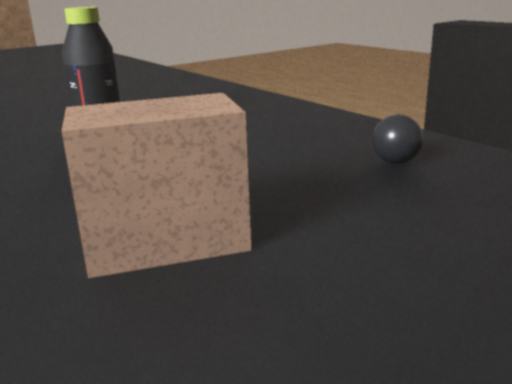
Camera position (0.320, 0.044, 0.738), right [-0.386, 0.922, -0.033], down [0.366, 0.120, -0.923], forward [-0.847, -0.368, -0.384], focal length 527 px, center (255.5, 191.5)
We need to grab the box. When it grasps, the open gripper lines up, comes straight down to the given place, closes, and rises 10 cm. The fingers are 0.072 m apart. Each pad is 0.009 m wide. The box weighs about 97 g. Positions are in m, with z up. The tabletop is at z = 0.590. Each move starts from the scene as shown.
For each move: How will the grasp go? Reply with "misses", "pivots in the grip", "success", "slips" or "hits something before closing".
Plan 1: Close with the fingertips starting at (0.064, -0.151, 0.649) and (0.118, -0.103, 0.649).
success
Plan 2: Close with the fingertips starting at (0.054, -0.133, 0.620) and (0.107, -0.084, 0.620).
success
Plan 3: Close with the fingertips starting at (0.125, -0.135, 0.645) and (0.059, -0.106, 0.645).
hits something before closing
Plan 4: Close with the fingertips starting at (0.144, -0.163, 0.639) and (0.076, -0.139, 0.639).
hits something before closing
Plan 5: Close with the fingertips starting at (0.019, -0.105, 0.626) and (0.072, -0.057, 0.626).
misses
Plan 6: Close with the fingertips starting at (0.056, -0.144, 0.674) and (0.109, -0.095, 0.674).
misses
